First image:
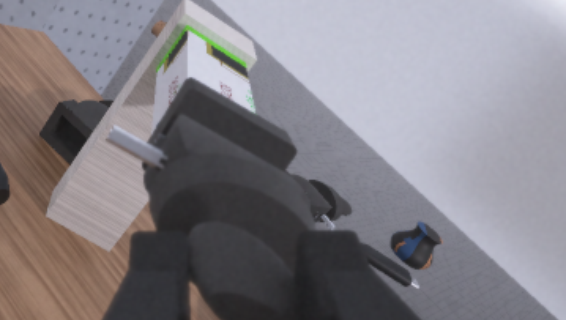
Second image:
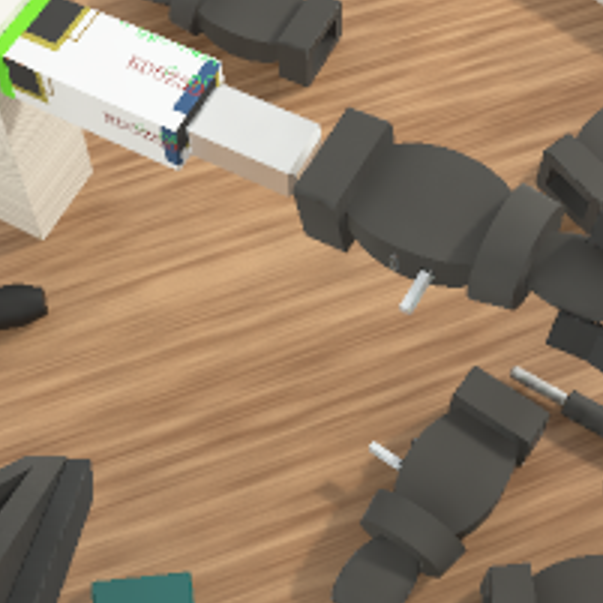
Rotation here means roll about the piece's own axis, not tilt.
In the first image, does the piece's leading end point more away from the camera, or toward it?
Away

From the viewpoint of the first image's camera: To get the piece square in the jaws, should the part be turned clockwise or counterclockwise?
Counterclockwise

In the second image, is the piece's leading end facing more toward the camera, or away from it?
Away
